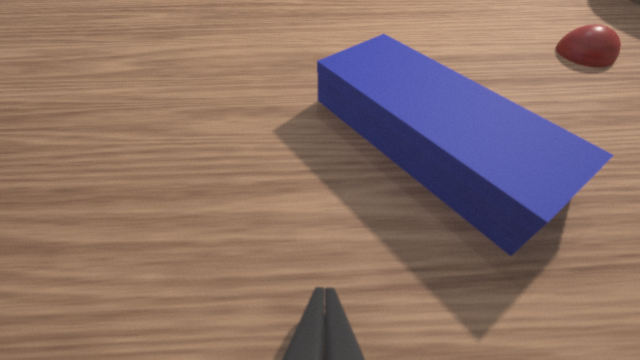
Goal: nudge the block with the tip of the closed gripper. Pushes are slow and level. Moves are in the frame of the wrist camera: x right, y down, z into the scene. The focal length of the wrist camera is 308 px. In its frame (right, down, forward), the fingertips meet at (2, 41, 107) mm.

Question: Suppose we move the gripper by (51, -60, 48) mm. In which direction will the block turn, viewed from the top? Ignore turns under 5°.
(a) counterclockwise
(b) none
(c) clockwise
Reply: b

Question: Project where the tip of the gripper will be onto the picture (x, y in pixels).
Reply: (425, 142)
